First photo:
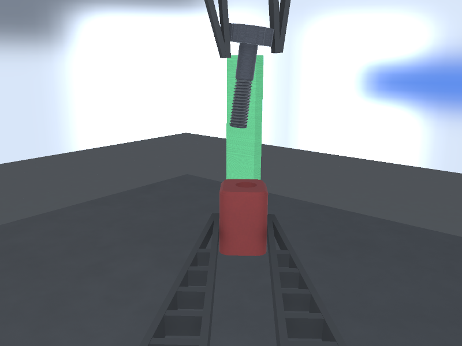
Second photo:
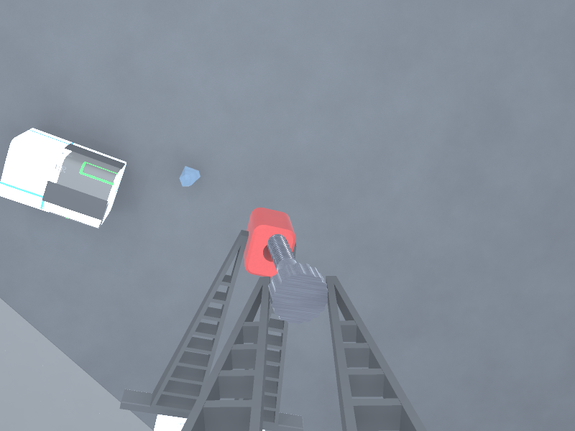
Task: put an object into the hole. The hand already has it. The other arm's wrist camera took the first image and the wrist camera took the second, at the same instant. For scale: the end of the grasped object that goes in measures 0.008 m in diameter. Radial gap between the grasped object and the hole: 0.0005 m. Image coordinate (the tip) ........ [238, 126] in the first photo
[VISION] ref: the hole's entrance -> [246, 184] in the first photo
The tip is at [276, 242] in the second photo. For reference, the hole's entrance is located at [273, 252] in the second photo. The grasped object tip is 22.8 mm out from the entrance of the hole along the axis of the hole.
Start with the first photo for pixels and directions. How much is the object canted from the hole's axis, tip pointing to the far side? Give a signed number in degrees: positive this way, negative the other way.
+3
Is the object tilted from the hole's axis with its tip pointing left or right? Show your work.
Tip at [238, 126]
30 mm back along its center line: [247, 56]
If it were straight, that would be at [239, 55]
The difference has a component of 8.2 px right
At about 2.39 px/mm, that's 8.2 / 2.39 = 3.4 mm
Its rear end leans asin(3.4 / 30) = 7° that way, so its tip points left
Final answer: left
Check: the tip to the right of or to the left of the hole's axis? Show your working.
Tip at [238, 126], hole at [246, 184]
Gap along the axis ≈ 22.8 mm
Pushed straight in, it lands at [237, 177]
Its miss has a component of 8.8 px left
Scale that way ≈ 2.31 px/mm
Offset = 8.8 / 2.31 = 3.8 mm
Final answer: left
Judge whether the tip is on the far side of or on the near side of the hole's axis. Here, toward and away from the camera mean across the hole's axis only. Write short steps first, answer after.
The first photo: tip at [238, 126], hole at [246, 184]
The second photo: tip at [276, 242], hole at [273, 252]
Let g be the gap along the axis, d the offset away from the first photo's camera, and s the offset to the right in the first photo
s ≈ -3.8 mm
In the first photo it looks 25.3 mm out along the axis: 0.97 g + 0.25 d = 25.3
In the second photo it looks -3.5 mm out along the axis: 0.39 g - 0.83 d + 0.4 s = -3.5
Solving: g = 22.7 mm, d = 13.1 mm
Final answer: far side
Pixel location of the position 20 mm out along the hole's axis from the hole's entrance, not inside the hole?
[247, 137]
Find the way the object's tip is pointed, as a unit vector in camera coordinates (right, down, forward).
[-0.12, 0.96, 0.27]
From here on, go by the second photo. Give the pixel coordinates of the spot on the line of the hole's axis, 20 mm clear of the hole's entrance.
[277, 271]
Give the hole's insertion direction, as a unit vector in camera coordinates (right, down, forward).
[-0.11, -0.31, 0.94]
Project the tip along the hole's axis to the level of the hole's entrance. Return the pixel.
[272, 223]
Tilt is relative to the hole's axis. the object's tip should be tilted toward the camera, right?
no
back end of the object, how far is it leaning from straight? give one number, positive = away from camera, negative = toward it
+6°
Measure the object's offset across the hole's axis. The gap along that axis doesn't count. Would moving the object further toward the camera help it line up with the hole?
No
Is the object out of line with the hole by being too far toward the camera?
Yes
